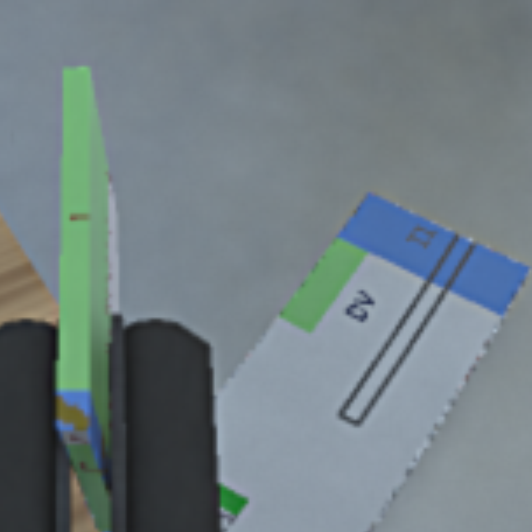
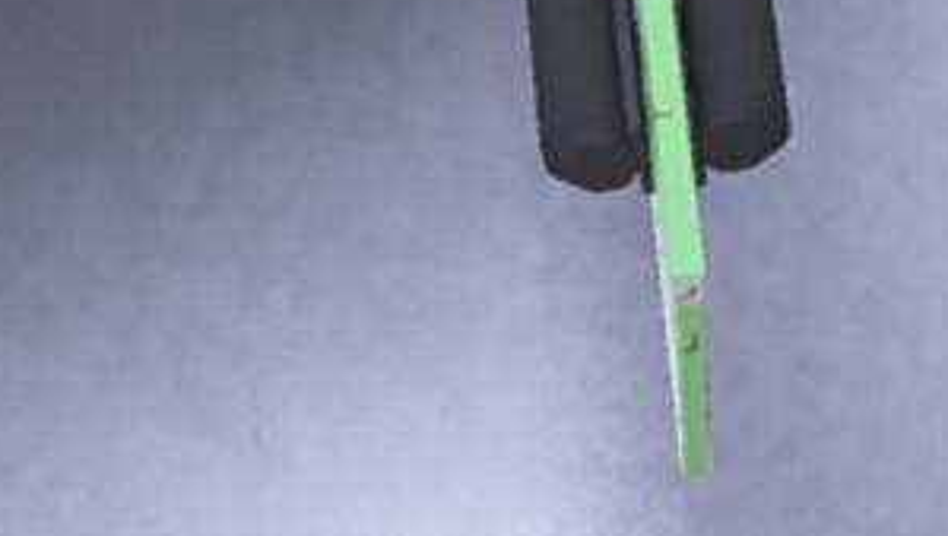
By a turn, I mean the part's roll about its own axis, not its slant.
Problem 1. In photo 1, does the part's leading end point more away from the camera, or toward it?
Away
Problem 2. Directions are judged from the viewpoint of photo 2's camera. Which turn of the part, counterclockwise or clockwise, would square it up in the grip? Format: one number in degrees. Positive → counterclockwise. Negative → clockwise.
+6
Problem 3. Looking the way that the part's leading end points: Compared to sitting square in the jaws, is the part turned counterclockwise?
Yes
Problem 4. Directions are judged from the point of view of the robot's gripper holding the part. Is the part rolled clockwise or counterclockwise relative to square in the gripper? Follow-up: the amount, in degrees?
Counterclockwise, 6 degrees
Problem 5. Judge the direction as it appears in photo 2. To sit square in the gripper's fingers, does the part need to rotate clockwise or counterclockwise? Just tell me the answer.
Counterclockwise
